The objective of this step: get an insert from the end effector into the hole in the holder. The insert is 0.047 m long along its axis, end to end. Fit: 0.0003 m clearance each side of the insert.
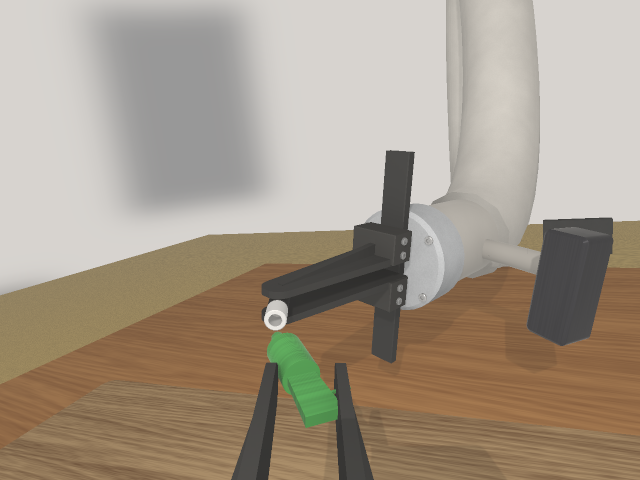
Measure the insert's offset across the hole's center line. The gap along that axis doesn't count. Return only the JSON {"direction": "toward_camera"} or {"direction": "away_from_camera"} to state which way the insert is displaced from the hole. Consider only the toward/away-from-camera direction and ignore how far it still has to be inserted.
{"direction": "away_from_camera"}

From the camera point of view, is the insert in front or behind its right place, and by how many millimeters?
Behind, 1 mm

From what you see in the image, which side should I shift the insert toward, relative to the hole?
The left

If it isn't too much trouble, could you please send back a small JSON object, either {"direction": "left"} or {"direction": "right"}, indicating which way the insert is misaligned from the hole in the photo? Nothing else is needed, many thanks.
{"direction": "right"}

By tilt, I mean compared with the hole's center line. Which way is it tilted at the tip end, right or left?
left

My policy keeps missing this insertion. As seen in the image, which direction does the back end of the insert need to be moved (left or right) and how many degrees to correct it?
Left, 21 degrees

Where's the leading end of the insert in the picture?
(277, 337)

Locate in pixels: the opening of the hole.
(275, 320)

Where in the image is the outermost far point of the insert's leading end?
(276, 342)

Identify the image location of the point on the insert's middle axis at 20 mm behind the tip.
(294, 365)

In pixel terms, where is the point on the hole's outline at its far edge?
(274, 326)

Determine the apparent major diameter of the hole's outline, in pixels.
13

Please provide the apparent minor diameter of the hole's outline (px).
12

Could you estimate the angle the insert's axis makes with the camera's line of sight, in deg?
33

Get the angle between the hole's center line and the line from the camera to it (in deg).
27

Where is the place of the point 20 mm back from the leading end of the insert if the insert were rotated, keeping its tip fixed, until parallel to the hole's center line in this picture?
(271, 366)

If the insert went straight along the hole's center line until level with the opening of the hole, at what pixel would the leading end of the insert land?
(279, 324)
